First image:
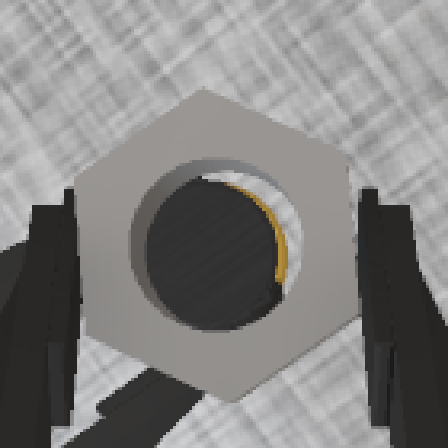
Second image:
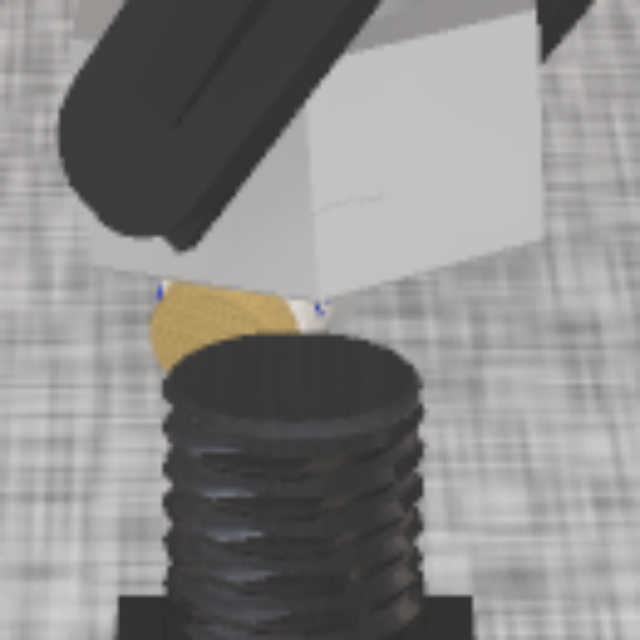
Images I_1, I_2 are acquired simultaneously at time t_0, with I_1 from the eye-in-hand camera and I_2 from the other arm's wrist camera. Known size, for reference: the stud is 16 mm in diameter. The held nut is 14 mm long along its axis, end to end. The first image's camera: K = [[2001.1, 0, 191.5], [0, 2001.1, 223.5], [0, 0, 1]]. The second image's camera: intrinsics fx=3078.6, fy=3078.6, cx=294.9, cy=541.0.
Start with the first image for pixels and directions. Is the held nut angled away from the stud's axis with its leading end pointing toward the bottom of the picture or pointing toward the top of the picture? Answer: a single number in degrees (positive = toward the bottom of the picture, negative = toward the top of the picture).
+2

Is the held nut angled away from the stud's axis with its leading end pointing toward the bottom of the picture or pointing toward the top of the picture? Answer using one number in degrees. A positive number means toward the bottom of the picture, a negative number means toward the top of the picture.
+2

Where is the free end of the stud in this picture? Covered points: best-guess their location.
[202, 254]

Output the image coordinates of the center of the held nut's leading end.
[226, 252]

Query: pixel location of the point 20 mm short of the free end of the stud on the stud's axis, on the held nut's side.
[195, 252]

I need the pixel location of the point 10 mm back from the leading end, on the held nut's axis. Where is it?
[218, 246]

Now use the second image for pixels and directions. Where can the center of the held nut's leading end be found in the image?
[317, 212]

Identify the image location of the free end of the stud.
[293, 375]

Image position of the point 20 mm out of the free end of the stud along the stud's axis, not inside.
[293, 47]

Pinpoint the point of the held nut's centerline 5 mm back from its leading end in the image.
[312, 131]

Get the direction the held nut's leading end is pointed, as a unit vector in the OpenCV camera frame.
[0.07, 0.90, 0.44]

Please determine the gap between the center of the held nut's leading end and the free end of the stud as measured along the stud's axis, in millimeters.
9 mm

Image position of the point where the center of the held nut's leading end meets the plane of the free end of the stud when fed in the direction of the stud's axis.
[317, 361]

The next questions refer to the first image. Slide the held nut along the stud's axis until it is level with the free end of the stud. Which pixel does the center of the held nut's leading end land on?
[228, 253]

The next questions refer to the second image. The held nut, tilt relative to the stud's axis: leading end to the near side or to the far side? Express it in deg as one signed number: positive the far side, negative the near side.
+1
